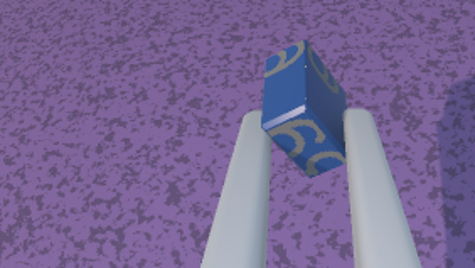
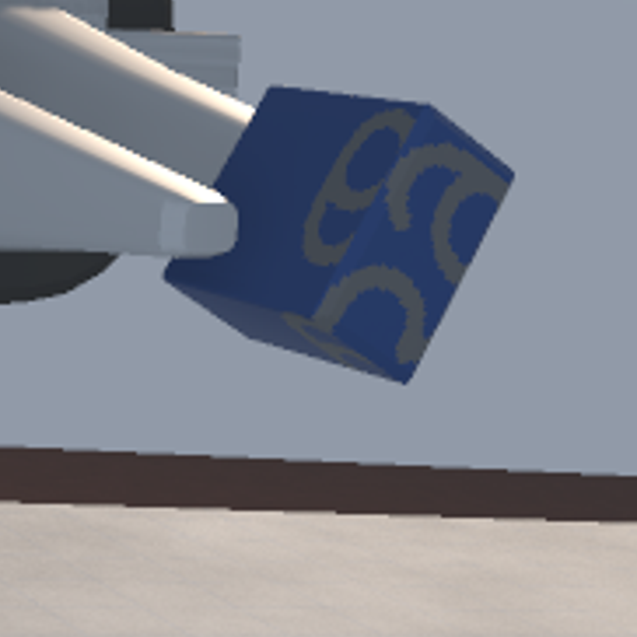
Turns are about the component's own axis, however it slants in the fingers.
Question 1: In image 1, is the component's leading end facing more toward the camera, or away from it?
Away
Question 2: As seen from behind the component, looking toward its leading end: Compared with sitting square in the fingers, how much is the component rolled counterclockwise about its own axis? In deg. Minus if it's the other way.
31
